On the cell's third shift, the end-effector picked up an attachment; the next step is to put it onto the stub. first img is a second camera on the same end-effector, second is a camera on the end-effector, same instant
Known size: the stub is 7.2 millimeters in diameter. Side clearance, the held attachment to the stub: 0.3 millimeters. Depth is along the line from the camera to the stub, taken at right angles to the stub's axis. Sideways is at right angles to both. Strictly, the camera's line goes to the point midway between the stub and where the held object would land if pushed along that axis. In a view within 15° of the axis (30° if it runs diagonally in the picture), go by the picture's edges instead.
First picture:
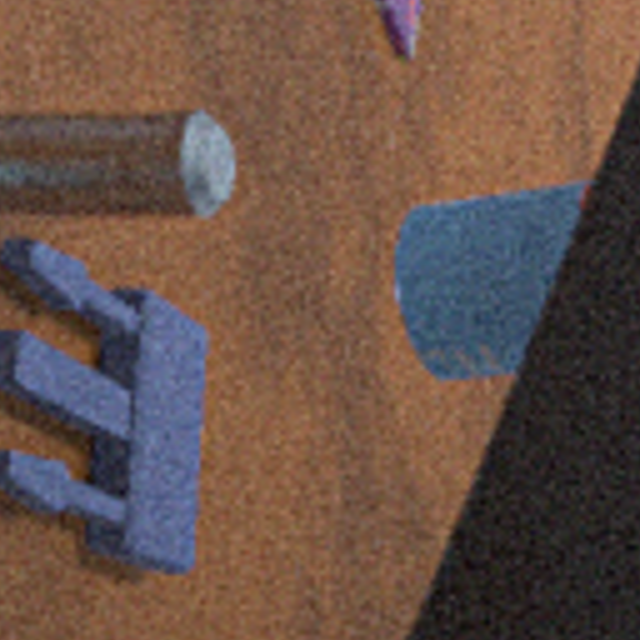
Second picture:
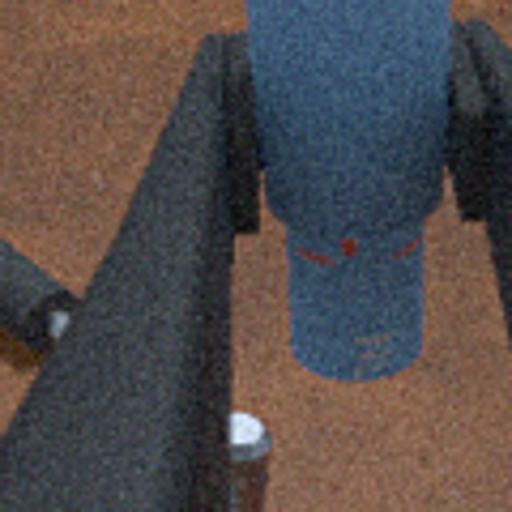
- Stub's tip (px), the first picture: (220, 164)
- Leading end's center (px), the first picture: (429, 294)
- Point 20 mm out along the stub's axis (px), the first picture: (516, 153)
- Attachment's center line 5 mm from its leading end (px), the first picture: (501, 284)
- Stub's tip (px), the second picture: (236, 428)
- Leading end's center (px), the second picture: (357, 345)
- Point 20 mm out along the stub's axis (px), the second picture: (252, 255)
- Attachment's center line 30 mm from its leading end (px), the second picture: (349, 45)
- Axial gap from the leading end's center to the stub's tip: 12.3 mm
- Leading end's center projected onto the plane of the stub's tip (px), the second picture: (342, 448)
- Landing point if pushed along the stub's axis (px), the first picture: (255, 296)
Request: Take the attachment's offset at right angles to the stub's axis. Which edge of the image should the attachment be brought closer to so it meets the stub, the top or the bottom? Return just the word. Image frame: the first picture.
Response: top
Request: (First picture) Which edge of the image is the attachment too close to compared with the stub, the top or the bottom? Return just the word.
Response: bottom
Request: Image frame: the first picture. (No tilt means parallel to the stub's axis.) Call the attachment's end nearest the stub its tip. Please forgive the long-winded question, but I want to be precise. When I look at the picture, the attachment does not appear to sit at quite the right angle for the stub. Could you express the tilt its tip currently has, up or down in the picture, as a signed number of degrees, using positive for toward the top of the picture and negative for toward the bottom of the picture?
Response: -5°
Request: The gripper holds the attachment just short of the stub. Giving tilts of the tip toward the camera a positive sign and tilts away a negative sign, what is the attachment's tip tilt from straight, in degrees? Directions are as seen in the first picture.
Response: -5°
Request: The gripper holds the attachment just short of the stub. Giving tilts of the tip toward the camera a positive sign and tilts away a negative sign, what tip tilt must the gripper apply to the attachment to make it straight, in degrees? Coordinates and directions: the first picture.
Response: +5°
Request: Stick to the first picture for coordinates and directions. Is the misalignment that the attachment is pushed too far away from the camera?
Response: Yes
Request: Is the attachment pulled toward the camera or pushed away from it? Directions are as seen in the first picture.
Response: pushed
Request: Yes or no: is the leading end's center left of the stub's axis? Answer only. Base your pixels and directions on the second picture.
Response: No
